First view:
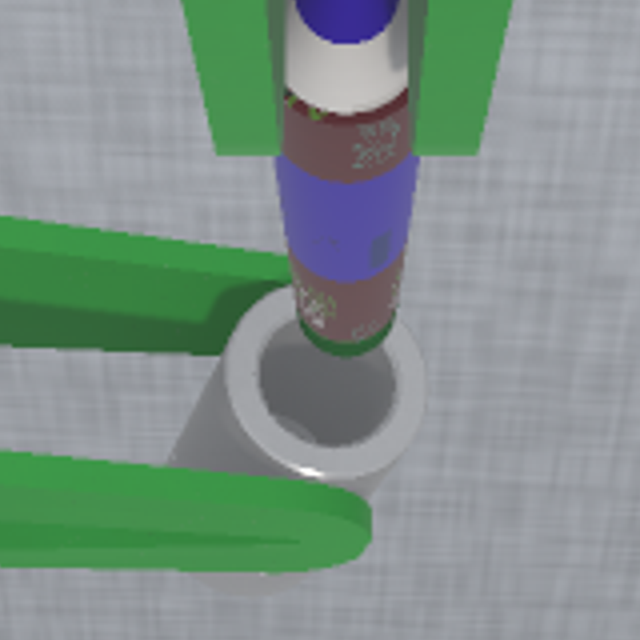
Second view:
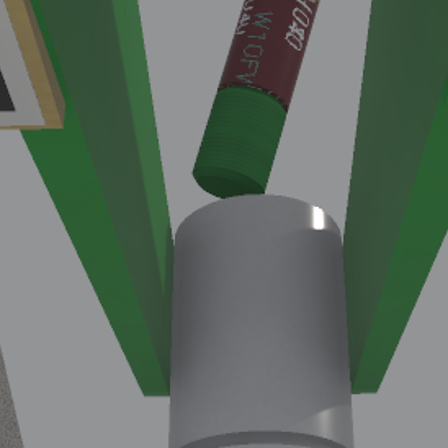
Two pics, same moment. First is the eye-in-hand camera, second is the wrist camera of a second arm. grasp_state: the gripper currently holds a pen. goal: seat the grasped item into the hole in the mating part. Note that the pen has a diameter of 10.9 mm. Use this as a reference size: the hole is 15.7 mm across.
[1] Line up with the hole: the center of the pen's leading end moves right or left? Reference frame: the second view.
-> right
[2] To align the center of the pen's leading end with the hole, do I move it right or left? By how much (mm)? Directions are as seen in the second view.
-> 4 mm right
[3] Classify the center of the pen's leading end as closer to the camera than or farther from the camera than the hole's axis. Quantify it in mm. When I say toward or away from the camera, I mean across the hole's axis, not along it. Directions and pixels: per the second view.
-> 0 mm
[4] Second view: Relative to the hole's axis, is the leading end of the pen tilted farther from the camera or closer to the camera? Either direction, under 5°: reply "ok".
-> farther
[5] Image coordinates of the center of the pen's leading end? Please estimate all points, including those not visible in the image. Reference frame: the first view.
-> (346, 308)
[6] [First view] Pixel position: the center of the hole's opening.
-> (329, 376)
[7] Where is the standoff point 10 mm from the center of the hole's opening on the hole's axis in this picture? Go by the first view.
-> (350, 341)
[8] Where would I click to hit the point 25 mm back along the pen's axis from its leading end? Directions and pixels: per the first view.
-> (346, 274)
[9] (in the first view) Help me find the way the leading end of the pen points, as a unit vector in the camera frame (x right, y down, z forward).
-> [0.01, 0.27, 0.96]
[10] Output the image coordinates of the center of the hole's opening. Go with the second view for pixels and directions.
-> (257, 240)
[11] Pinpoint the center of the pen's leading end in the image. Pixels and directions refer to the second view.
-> (226, 189)
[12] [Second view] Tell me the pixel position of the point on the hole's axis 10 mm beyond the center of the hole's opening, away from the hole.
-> (257, 182)
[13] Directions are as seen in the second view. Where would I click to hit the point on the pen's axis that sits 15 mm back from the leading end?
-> (253, 96)
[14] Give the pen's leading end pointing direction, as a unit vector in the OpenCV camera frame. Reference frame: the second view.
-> [-0.26, 0.95, -0.19]
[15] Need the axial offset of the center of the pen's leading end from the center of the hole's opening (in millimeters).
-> 9
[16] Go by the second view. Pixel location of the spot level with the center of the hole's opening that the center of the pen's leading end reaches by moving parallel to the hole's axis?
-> (226, 240)
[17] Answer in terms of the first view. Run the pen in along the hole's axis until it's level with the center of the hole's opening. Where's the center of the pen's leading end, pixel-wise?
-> (327, 339)
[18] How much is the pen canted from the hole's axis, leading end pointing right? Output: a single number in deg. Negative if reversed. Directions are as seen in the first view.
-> 13
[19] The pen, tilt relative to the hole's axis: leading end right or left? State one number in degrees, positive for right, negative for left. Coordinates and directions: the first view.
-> 13
